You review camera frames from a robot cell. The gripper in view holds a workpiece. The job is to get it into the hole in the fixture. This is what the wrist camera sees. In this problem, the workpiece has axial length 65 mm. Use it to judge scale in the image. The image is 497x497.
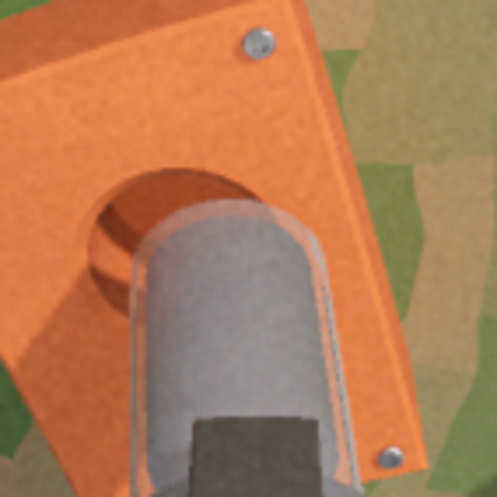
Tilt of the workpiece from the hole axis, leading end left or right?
Left
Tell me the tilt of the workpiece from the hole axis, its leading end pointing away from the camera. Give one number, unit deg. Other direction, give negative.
-9
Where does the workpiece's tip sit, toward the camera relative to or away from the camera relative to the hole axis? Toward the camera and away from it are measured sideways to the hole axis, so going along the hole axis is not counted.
Toward
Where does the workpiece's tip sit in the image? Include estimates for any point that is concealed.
(228, 271)
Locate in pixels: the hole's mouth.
(180, 263)
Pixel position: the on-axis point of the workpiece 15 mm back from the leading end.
(233, 344)
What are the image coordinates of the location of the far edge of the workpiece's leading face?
(221, 334)
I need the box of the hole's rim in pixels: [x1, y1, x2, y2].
[85, 180, 275, 340]
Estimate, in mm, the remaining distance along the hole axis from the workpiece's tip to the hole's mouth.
8.7 mm
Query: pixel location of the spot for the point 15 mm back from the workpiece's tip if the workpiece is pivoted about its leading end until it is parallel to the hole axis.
(226, 331)
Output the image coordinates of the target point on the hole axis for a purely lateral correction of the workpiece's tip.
(177, 294)
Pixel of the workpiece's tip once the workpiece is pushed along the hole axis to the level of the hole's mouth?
(229, 241)
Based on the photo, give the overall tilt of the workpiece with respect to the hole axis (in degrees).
10°
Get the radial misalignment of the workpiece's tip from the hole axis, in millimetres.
8.1 mm
